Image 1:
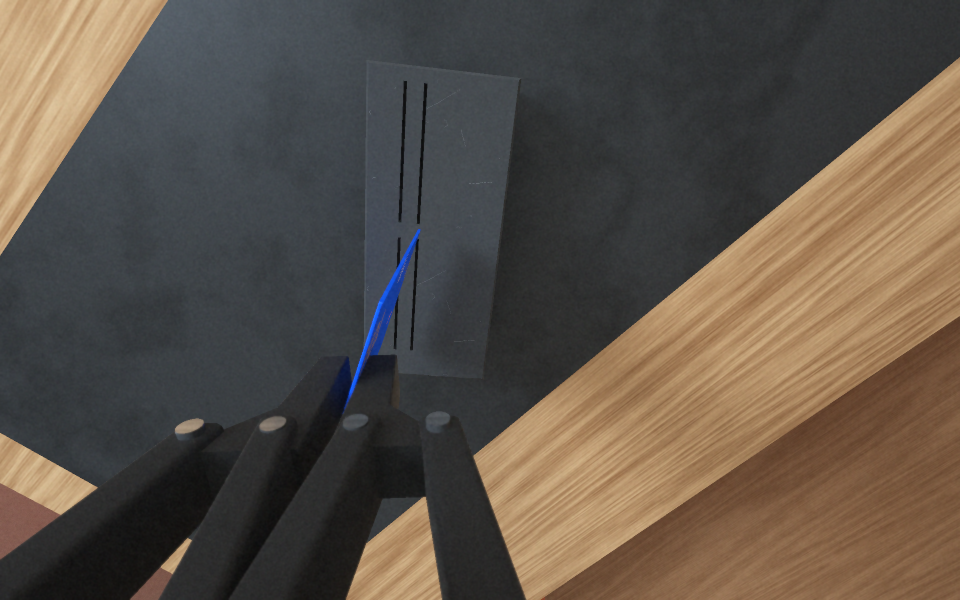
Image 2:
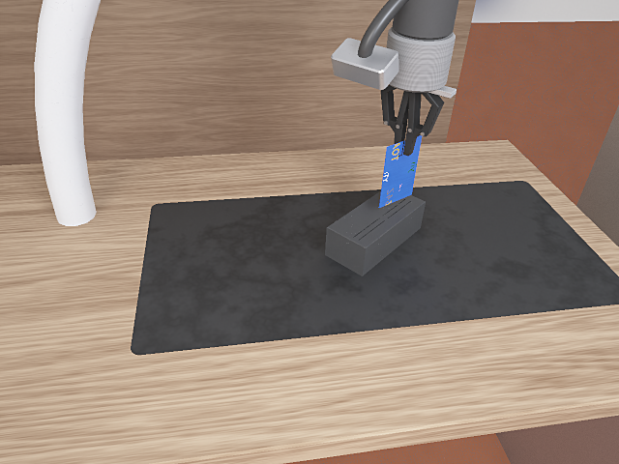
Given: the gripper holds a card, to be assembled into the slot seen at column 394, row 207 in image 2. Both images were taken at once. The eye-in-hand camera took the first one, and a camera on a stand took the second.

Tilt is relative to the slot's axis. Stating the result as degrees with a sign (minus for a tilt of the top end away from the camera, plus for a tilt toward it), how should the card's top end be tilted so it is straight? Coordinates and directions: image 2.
-2°
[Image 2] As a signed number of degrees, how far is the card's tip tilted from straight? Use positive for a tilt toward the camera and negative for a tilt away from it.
-2°
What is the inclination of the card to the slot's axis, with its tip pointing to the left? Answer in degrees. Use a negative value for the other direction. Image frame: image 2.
0
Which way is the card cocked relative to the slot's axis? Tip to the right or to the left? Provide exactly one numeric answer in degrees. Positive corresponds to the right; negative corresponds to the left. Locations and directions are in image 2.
0
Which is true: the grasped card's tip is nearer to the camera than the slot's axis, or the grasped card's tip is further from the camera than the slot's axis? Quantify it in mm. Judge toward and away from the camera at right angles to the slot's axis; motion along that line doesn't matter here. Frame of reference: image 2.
10.5 mm nearer
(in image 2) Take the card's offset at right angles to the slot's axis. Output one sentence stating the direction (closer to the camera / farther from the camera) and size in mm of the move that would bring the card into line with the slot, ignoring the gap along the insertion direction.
Move it 10.5 mm farther from the camera.
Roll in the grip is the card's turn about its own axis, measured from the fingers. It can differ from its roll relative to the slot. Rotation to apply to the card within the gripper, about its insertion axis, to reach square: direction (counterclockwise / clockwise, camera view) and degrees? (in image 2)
counterclockwise, 22°
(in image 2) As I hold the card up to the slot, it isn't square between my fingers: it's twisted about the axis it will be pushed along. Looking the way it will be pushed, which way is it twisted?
Clockwise
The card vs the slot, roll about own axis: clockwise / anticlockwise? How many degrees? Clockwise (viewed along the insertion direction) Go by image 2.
15° clockwise
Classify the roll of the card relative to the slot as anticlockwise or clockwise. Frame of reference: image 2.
clockwise
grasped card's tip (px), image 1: (398, 290)
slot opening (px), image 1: (414, 297)
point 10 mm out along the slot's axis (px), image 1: (412, 305)
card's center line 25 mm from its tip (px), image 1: (389, 311)
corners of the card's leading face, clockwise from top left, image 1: (417, 231), (419, 232), (381, 343), (379, 342)
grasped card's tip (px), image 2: (395, 201)
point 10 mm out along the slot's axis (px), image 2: (395, 200)
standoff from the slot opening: 16.2 mm
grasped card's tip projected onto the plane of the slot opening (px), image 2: (393, 211)
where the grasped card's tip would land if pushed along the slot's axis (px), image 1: (403, 277)
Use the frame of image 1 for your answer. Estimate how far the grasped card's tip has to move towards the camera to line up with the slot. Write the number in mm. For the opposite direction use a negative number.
-7.6
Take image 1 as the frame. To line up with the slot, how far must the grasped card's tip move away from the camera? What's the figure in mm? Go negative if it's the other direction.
7.6
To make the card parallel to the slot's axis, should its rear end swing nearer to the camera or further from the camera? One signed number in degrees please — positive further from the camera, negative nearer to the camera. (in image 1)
2
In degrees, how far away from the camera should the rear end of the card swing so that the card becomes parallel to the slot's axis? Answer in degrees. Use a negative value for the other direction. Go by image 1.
2
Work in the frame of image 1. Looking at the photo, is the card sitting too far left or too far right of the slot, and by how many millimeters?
Too far left, 7.2 mm
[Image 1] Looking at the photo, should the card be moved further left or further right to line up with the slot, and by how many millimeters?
Further right, 7.2 mm
